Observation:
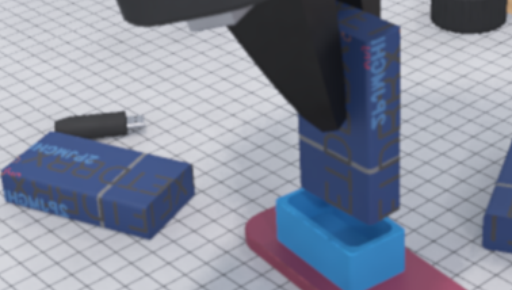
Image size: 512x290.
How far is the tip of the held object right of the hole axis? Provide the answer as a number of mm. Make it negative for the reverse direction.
3.5
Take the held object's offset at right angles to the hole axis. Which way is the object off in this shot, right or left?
It's off to the right.
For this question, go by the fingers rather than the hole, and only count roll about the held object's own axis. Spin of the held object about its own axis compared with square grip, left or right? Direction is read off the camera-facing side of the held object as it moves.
left
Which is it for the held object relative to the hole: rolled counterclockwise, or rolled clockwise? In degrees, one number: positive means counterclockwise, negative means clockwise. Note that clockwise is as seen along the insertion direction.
6
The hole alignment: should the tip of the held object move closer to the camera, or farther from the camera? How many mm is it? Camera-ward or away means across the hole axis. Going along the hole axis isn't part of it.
4.5 mm farther
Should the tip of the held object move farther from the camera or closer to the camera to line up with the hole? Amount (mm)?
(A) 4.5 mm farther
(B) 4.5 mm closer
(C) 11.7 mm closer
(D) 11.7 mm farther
A
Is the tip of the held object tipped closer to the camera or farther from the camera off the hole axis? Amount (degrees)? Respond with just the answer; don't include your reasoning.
0°
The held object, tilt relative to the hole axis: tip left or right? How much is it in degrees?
0°
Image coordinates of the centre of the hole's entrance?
[338, 213]
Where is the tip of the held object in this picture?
[349, 196]
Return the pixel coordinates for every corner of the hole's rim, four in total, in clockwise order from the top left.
[282, 199], [326, 180], [397, 228], [352, 249]
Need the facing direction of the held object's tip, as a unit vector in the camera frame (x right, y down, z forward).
[0.05, 0.88, 0.48]
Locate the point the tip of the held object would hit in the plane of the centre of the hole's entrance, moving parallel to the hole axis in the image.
[349, 221]
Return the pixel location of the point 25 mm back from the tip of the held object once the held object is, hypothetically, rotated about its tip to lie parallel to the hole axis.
[348, 128]
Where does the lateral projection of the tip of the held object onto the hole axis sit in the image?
[338, 189]
